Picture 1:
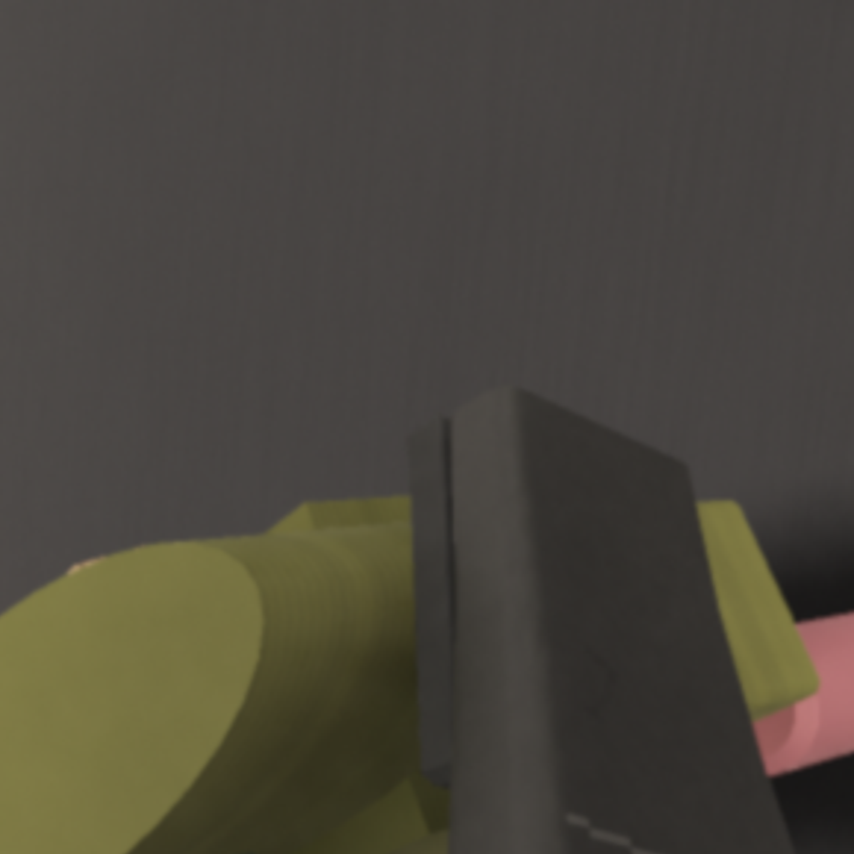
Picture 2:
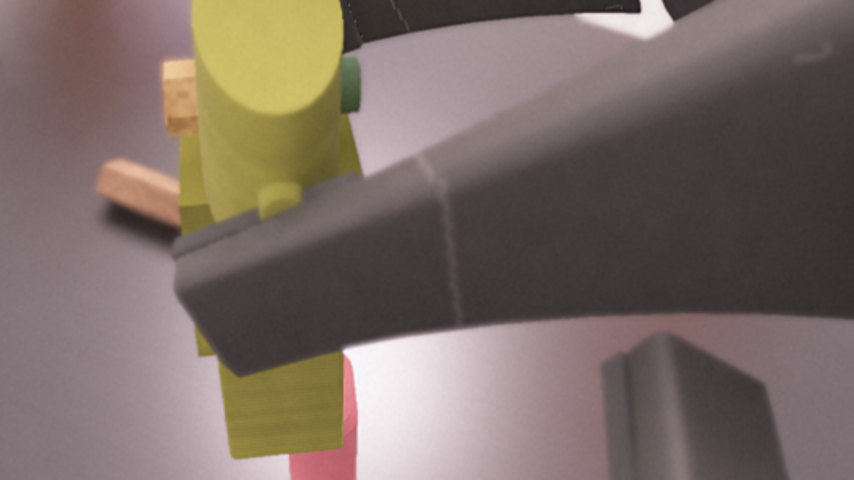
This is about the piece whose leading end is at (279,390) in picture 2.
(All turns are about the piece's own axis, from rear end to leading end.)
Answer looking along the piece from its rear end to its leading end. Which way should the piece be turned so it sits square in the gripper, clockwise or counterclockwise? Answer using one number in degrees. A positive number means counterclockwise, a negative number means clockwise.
-3
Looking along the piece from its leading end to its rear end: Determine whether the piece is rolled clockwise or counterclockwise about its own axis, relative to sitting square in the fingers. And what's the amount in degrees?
Clockwise, 3°
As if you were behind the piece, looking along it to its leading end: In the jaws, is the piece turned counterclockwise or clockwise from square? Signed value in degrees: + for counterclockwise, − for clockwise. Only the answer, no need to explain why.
3
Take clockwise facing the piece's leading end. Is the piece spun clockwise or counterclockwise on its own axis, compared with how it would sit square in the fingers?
Clockwise
